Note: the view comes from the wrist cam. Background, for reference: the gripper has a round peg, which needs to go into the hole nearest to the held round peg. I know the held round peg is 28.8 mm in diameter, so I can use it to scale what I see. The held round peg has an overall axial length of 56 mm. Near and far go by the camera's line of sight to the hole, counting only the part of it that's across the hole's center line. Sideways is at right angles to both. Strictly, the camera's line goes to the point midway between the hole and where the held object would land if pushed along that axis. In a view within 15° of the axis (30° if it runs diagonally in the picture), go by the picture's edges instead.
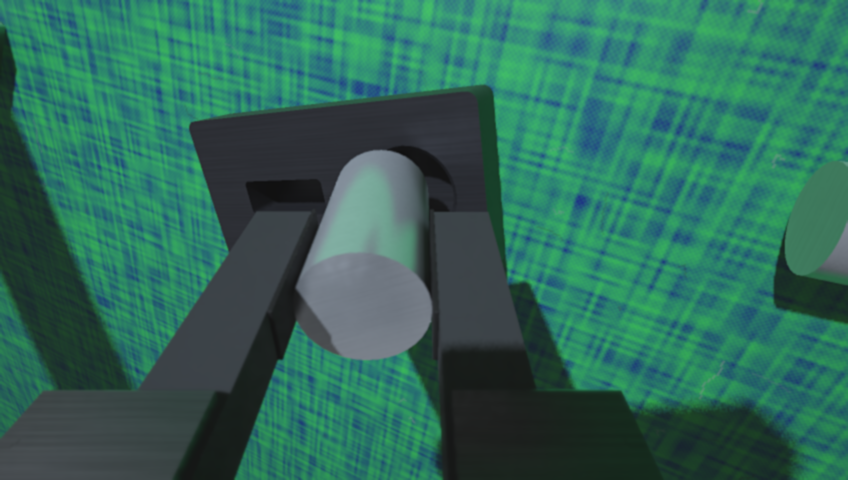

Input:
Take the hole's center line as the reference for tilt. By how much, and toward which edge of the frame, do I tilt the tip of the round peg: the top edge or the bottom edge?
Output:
18.7° toward the bottom edge
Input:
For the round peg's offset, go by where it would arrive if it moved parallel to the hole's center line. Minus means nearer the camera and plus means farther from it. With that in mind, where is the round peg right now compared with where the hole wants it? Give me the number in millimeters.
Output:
+3.0 mm
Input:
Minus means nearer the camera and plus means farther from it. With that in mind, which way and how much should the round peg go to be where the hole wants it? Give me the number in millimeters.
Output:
-3.0 mm
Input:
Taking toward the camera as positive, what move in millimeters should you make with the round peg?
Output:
3.0 mm
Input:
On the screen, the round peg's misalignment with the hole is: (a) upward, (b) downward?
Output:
(a) upward
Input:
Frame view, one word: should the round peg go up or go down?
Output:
down
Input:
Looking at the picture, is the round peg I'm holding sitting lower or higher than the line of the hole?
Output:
higher
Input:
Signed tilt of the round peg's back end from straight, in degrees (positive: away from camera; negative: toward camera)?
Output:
-13.6°
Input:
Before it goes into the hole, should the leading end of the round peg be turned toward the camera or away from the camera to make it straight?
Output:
toward
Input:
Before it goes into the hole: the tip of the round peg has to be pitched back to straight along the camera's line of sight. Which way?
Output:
Toward the lens
